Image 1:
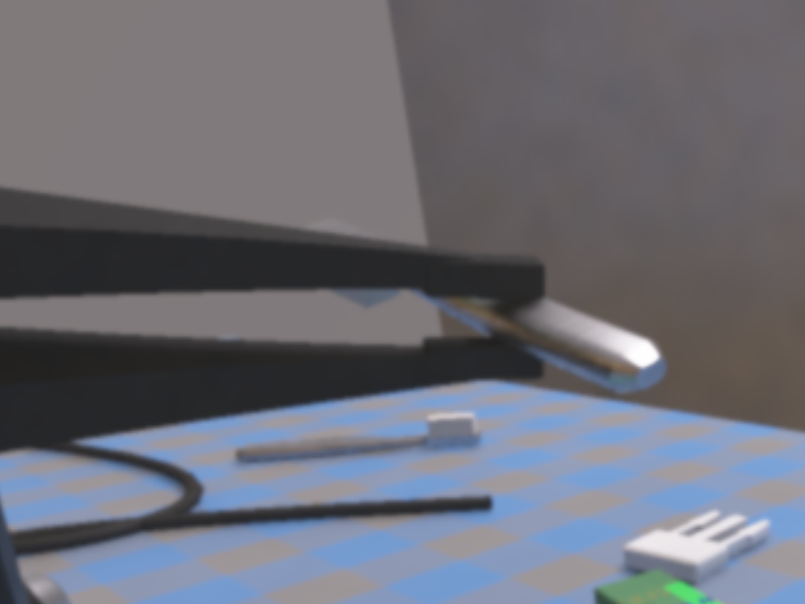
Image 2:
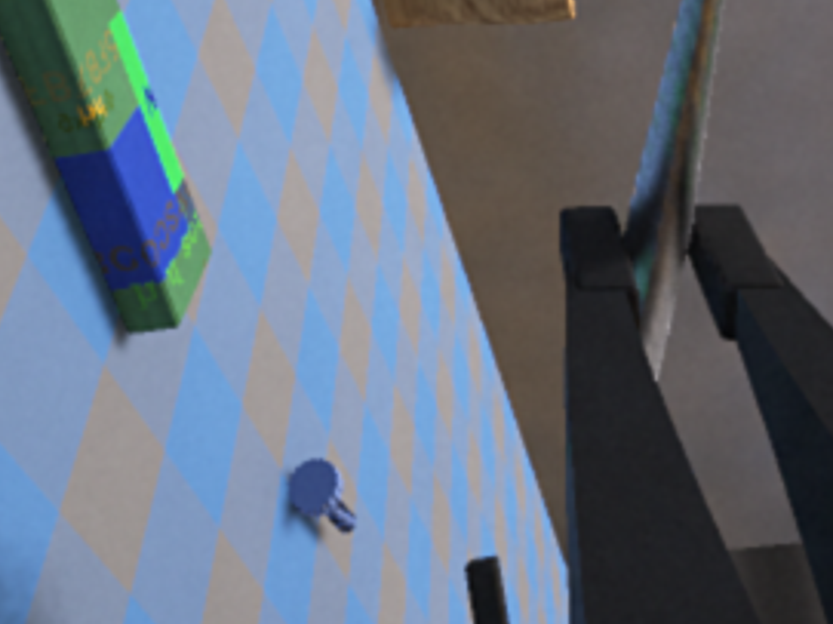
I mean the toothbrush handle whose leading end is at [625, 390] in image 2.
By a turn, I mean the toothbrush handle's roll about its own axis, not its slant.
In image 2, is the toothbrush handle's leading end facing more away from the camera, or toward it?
Away
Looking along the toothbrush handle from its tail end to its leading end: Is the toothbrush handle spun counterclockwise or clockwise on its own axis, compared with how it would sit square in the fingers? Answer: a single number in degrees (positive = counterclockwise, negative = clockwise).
-15
